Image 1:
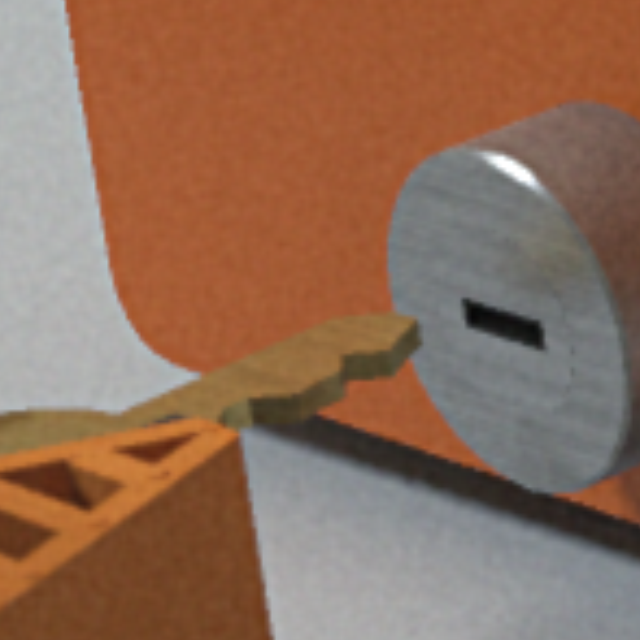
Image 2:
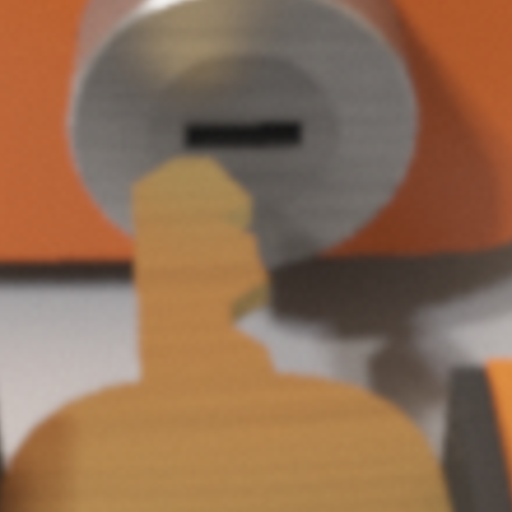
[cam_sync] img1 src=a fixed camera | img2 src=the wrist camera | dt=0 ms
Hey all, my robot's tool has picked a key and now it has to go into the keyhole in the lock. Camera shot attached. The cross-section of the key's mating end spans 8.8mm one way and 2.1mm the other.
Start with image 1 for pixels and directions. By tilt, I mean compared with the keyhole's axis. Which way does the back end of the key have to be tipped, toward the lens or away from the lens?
Away from the lens

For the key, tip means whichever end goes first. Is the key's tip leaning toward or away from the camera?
It's leaning away from the camera.

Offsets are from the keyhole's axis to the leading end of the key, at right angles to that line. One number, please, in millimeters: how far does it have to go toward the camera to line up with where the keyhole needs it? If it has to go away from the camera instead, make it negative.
+3.1 mm

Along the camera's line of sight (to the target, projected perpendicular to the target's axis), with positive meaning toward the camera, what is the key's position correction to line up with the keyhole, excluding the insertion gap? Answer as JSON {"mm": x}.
{"mm": 3.1}

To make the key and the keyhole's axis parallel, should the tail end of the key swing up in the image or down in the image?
Up

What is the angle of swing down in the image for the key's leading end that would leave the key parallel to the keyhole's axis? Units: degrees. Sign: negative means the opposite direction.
+1.5
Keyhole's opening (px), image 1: [504, 324]
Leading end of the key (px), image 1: [407, 328]
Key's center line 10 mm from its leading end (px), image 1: [303, 375]
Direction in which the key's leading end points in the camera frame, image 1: [0.62, -0.36, 0.70]
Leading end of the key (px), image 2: [192, 170]
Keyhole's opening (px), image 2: [242, 135]
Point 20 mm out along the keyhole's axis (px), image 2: [249, 302]
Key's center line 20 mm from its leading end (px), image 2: [207, 351]
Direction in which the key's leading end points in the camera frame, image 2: [-0.09, -0.49, 0.87]
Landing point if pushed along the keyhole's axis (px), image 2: [192, 127]
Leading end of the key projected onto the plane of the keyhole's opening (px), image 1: [468, 303]

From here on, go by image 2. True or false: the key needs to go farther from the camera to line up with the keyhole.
True

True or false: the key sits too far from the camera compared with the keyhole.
False

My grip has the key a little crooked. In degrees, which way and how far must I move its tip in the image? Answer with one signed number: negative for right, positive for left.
-2.9°

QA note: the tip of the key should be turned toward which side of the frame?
Right
